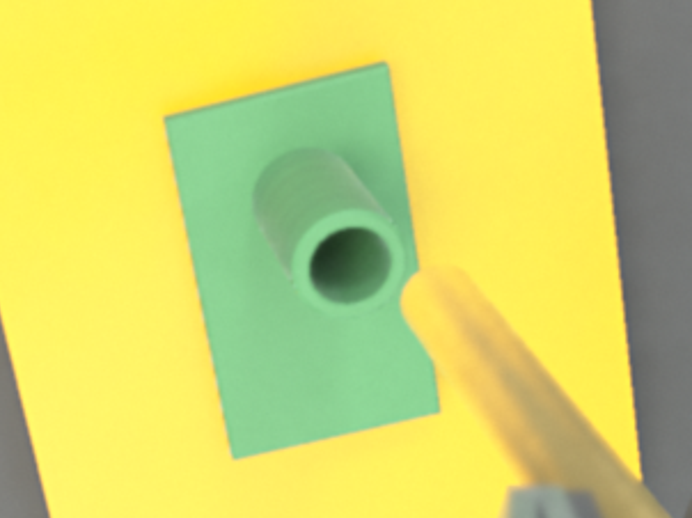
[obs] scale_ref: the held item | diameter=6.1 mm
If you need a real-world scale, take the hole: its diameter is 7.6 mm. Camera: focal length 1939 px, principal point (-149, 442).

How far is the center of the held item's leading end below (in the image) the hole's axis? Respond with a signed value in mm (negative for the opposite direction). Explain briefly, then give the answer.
Tip at (439, 299), hole at (350, 266)
Gap along the axis ≈ 20.0 mm
Pushed straight in, it lands at (380, 223)
Its miss has a component of 43.3 px toward the top of the picture
Scale that way ≈ 10.5 px/mm
Offset = 43.3 / 10.5 = 4.1 mm
Answer: -4.1
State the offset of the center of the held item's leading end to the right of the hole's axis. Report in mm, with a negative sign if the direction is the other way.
2.3
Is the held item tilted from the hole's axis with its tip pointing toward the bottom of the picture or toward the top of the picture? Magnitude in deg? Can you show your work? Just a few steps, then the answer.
Tip at (439, 299)
30 mm back along its center line: (560, 459)
If it were straight, that would be at (557, 454)
The difference has a component of 5.8 px toward the bottom of the picture
At about 13.63 px/mm, that's 5.8 / 13.63 = 0.4 mm
Its back end leans asin(0.4 / 30) = 1° that way, so its tip points toward the top of the picture
Answer: up, 1 degree
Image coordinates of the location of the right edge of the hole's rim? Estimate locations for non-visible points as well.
(391, 266)
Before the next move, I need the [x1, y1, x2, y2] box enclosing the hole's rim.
[309, 227, 392, 304]
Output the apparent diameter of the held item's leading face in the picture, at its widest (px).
78 px
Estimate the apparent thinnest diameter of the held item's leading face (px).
67 px
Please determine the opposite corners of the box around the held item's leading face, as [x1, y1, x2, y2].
[401, 264, 477, 334]
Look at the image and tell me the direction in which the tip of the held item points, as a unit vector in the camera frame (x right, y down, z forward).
[0.00, -0.43, 0.90]
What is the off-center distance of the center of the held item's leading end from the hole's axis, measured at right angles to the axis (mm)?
4.7 mm
